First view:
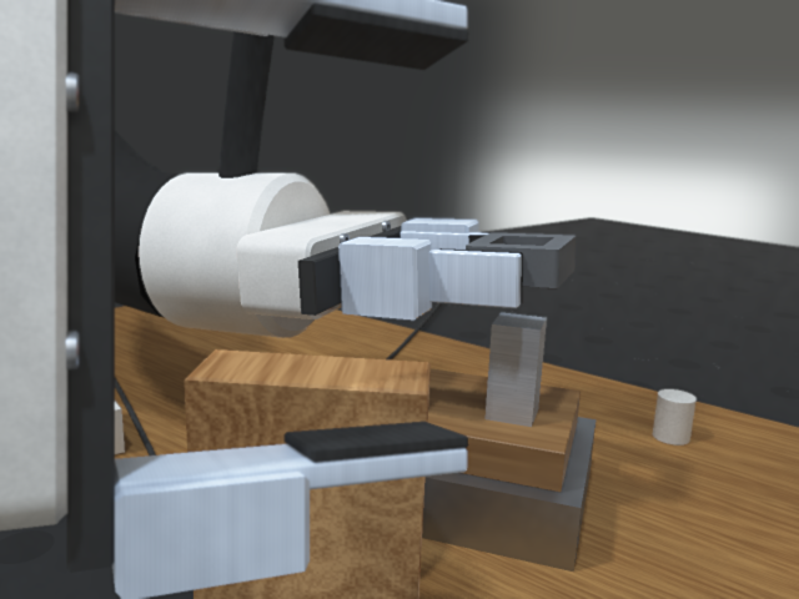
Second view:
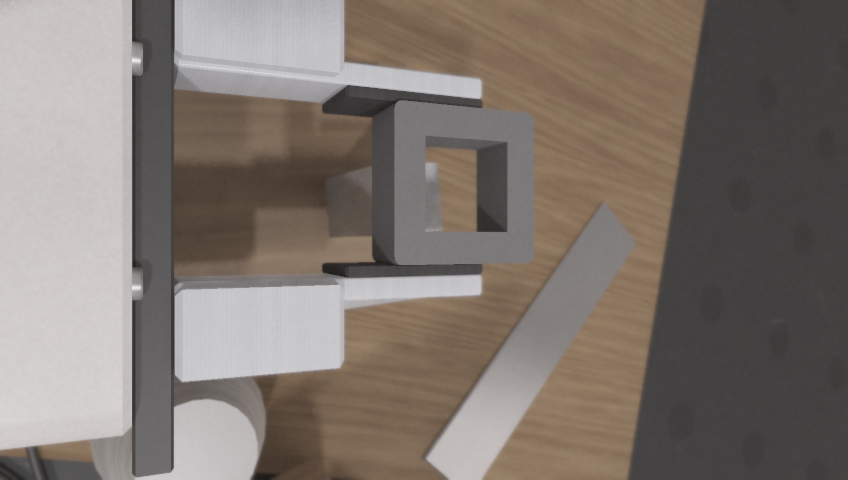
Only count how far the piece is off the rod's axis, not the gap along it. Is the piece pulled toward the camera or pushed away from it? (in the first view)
pushed
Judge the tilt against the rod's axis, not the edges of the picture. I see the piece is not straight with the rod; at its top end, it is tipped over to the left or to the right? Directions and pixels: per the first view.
It is tipped to the left.
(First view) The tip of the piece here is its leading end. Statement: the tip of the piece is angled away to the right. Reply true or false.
true
